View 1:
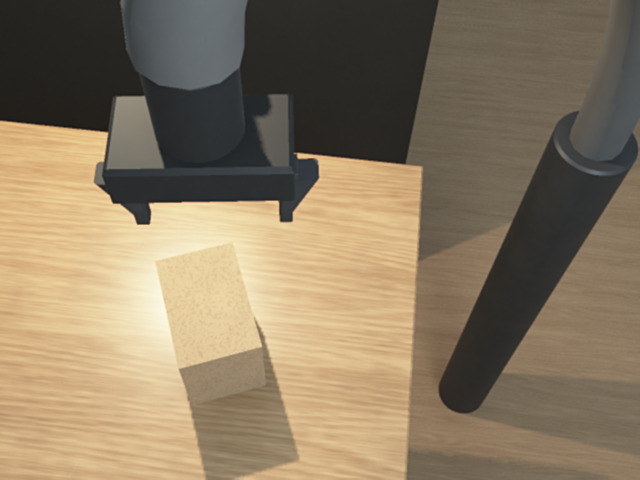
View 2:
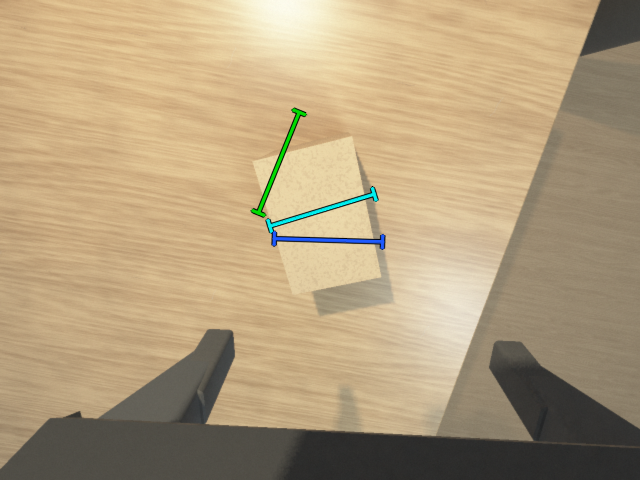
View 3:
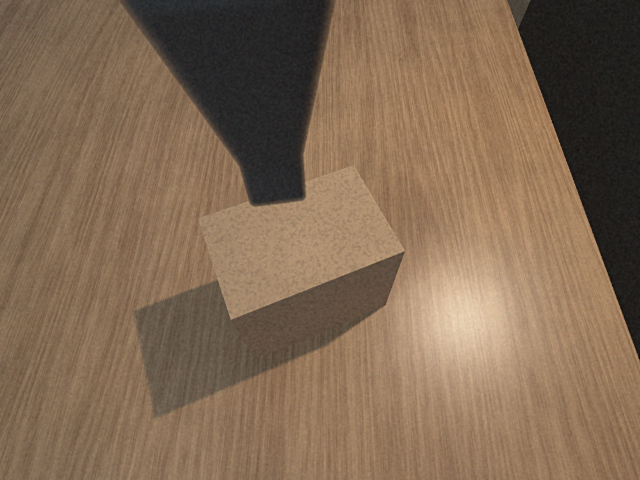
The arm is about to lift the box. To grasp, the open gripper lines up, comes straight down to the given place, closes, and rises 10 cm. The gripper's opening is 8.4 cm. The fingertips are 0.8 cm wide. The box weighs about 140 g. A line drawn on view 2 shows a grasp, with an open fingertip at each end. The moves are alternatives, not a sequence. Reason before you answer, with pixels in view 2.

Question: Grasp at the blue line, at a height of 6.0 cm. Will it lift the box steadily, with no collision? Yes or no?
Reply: Open fingertips: (274, 238) and (382, 241)
Way in: clear.
The fingers overlap it by 2.5 cm from their tips.
Width at the pads: 7.0 cm
Once gripped, the pads press on it about 15° from head-on.
Weight: about 140 g
Center of mass: (322, 207), 2.2 cm horizontally from the middle of where it's gripped
The pads can hold that.
Answer: Yes

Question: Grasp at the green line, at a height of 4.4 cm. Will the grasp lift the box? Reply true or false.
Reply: Open fingertips: (258, 212) and (299, 112)
Way in: clear.
The fingers overlap it by 4.1 cm from their tips.
They meet a corner or a slope.
That's too steep for friction to hold.
Answer: false
